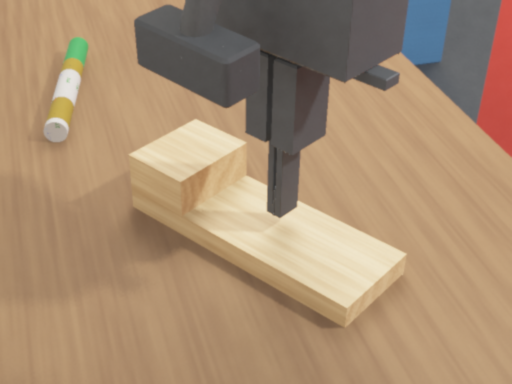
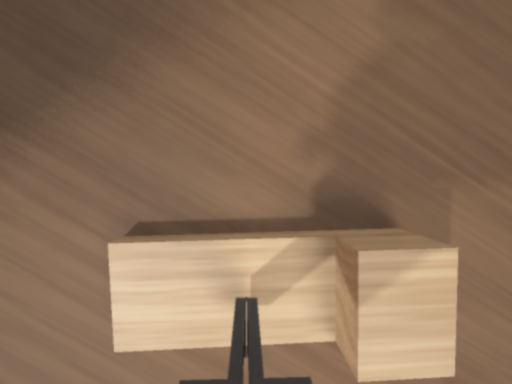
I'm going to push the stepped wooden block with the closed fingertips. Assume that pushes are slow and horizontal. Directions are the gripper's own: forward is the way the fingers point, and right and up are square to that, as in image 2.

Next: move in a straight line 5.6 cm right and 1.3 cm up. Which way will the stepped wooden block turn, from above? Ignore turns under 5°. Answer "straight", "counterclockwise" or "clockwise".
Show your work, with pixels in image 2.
The push goes from (246, 312) to (362, 284).
In image 2, it goes mostly right.
The center of mass is at (301, 290). Projected to the push's height, it's at (306, 300).
The push's line passes through the center of mass.
Pushing right, through the center of mass, slides it with almost no turn.
Answer: straight

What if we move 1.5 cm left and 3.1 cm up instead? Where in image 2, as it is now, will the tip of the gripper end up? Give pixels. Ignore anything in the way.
(215, 248)
